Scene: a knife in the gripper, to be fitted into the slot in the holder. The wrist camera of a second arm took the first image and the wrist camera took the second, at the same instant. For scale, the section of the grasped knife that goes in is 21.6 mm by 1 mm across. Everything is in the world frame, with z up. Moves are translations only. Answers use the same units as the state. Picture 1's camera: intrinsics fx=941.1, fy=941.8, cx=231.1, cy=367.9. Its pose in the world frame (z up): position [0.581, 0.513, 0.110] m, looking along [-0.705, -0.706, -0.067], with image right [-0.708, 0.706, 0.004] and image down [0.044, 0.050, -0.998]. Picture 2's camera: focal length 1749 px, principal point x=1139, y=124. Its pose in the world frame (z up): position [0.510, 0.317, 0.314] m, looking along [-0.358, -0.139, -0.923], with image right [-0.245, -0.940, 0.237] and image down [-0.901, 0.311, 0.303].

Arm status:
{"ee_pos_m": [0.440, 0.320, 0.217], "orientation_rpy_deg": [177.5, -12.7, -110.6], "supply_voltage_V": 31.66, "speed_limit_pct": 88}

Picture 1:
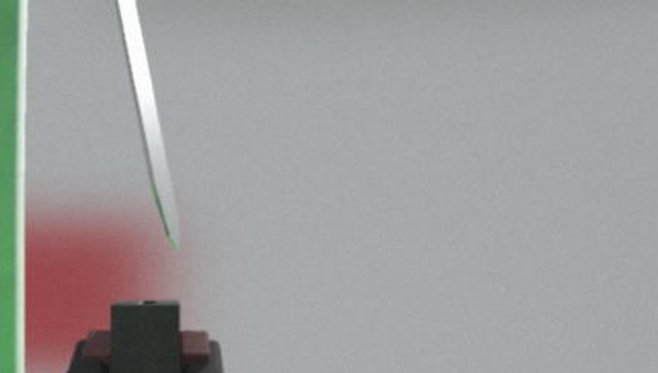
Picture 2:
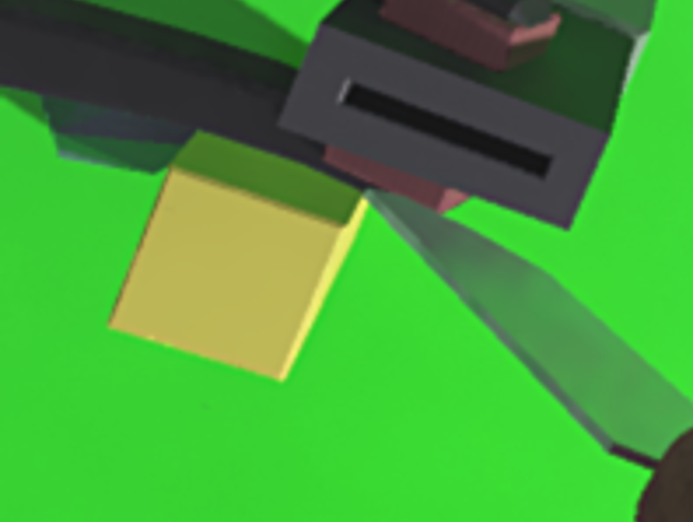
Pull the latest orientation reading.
[177.5, -12.7, -110.6]

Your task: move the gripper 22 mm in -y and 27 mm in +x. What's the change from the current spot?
[0.027, -0.022, 0.000]

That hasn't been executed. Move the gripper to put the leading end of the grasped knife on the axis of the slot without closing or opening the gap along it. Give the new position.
[0.446, 0.318, 0.217]
